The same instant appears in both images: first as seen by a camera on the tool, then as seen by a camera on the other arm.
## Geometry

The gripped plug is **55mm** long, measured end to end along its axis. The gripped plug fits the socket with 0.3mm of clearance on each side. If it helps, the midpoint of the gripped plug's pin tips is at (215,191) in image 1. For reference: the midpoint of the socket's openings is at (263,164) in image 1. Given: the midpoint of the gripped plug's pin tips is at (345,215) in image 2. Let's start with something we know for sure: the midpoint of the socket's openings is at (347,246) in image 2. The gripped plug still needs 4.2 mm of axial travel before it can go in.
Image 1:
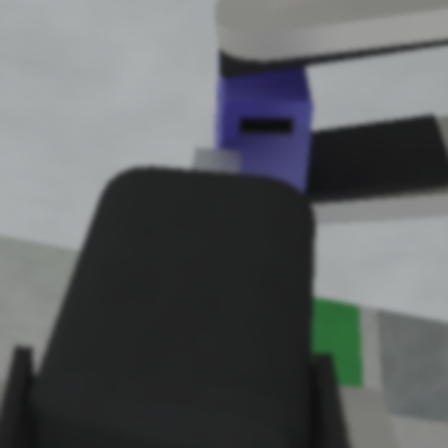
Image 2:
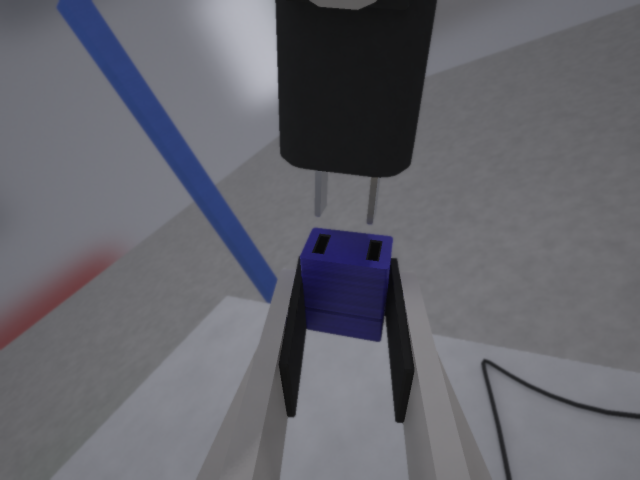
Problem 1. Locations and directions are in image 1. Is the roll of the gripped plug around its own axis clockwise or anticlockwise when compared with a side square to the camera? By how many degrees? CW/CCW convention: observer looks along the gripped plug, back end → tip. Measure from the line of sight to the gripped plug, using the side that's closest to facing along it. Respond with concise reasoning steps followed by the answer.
Across its tip, its midline runs from (193,189) to (237,193)
Square to the camera, that would run from (194,187) to (237,195)
So it's rolled about 6° anticlockwise
Final answer: anticlockwise, 6°
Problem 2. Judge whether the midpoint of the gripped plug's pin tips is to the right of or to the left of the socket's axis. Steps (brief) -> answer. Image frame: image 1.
Tip at (215,191), socket at (263,164)
Gap along the axis ≈ 4.2 mm
Pushed straight in, it lands at (215,175)
Its miss has a component of 48.5 px to the left
Scale that way ≈ 6.93 px/mm
Offset = 48.5 / 6.93 = 7.0 mm
Final answer: left
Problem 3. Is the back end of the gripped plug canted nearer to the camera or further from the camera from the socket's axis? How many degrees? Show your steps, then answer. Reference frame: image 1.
Tip at (215,191)
30 mm back along its center line: (191,326)
If it were straight, that would be at (219,334)
The difference has a component of 8.3 px nearer to the camera
At about 6.21 px/mm, that's 8.3 / 6.21 = 1.3 mm
Its back end leans asin(1.3 / 30) = 2° that way, so its tip points further from the camera
Final answer: nearer, 2°
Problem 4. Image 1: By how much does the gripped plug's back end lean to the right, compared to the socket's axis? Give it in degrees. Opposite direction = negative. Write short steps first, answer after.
Tip at (215,191)
30 mm back along its center line: (191,326)
If it were straight, that would be at (219,334)
The difference has a component of 27.9 px to the left
At about 8.42 px/mm, that's 27.9 / 8.42 = 3.3 mm
Its back end leans asin(3.3 / 30) = 6° that way, so its tip points to the right
Final answer: -6
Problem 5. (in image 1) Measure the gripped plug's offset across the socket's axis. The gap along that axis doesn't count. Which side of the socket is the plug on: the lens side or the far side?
the far side
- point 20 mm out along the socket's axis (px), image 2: (348,169)
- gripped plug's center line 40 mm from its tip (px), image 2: (358,28)
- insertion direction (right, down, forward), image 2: [0.03, 0.80, 0.60]
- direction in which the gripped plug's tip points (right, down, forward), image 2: [-0.03, 0.86, 0.51]
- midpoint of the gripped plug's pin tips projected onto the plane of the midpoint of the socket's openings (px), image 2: (345,229)
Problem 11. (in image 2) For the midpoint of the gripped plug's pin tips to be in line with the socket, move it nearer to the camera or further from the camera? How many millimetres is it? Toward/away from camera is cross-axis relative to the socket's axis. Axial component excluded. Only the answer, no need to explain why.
nearer, 7.1 mm
